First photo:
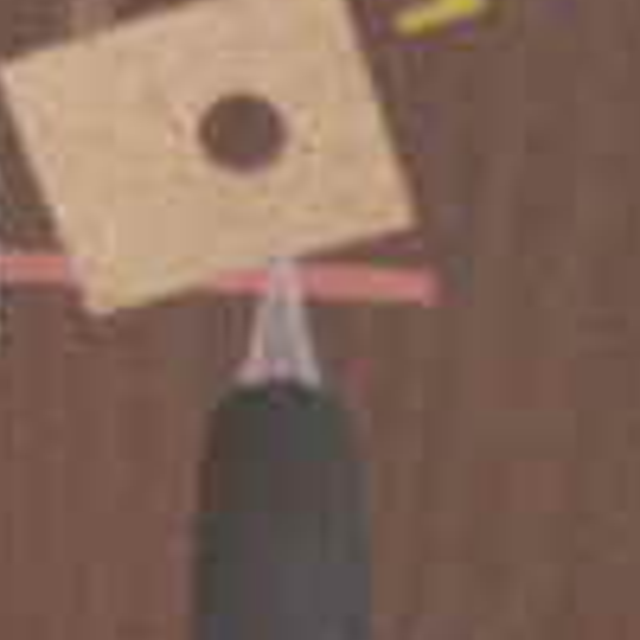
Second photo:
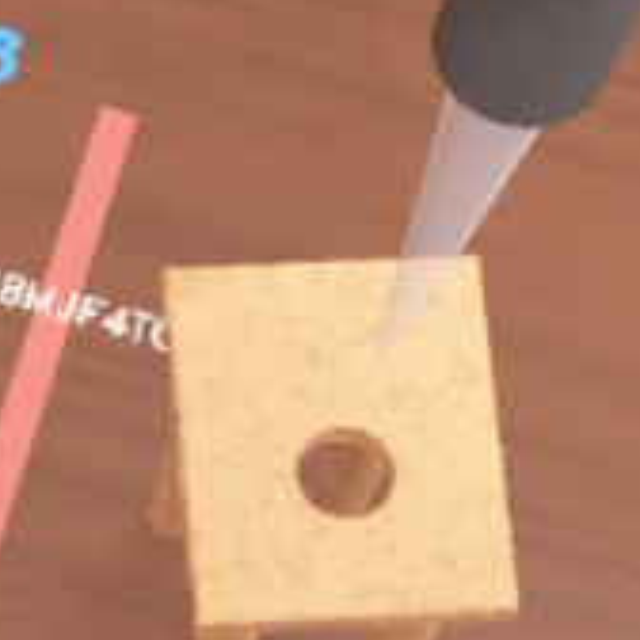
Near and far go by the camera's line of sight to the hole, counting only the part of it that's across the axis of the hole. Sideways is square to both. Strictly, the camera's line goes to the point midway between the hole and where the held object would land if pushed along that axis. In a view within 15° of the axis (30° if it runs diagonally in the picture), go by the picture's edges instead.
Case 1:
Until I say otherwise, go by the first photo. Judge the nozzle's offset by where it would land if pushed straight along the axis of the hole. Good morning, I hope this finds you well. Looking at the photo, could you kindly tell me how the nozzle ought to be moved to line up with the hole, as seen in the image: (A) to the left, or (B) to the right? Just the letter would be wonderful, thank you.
A
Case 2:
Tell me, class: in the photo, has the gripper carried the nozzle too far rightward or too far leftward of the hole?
It has carried it too far rightward.
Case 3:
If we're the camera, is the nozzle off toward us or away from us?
away from us
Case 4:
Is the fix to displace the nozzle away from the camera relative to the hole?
No
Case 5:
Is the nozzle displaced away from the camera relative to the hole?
Yes
